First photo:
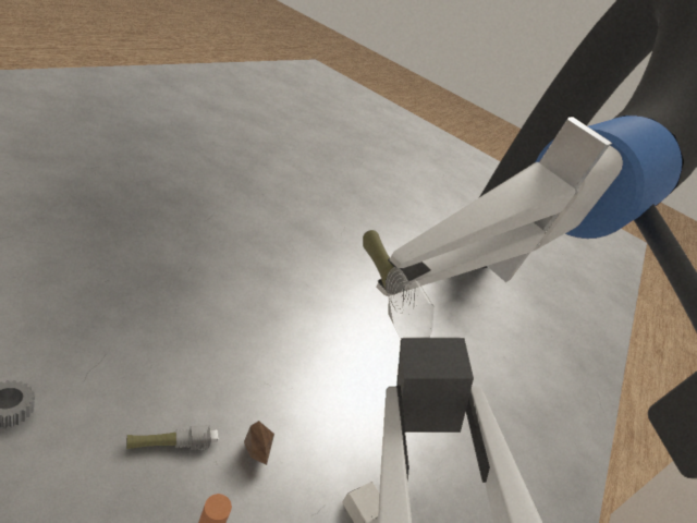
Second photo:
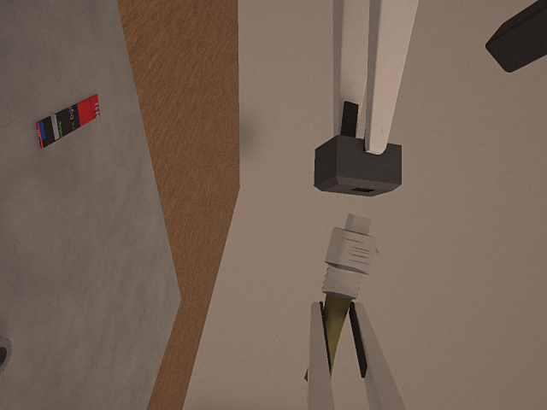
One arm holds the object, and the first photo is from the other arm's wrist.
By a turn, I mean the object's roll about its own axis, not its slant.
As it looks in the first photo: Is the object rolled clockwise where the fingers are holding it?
No
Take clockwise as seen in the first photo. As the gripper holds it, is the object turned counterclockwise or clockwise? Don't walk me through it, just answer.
Counterclockwise
